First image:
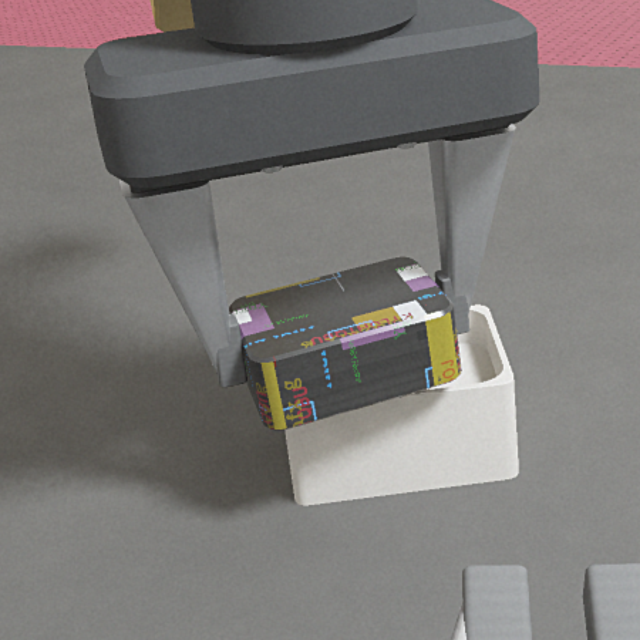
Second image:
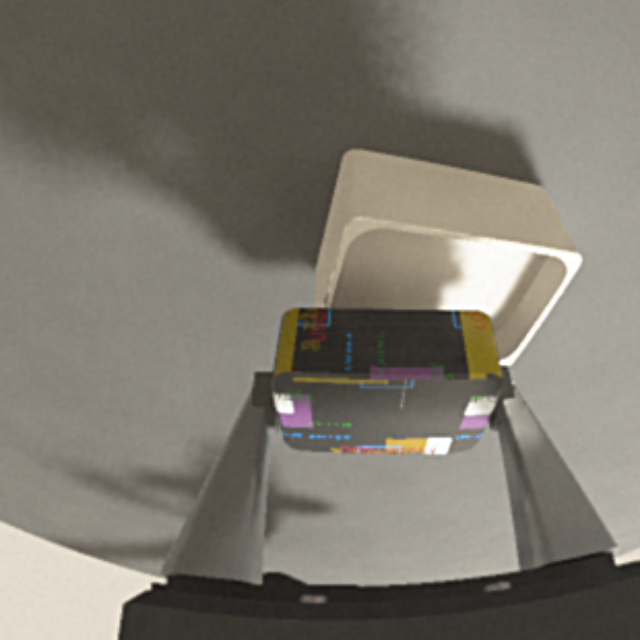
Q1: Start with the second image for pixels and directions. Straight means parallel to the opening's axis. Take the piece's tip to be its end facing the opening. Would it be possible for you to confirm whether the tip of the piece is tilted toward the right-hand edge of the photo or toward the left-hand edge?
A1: It is tilted toward the right-hand edge.
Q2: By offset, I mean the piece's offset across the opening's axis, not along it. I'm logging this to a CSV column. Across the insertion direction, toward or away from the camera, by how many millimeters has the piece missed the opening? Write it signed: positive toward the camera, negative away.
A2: -11.1
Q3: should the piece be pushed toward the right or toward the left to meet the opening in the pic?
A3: toward the right
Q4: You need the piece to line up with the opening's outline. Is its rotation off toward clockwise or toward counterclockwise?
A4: It's off toward counterclockwise.
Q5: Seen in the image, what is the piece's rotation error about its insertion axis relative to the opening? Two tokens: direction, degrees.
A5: anticlockwise 12
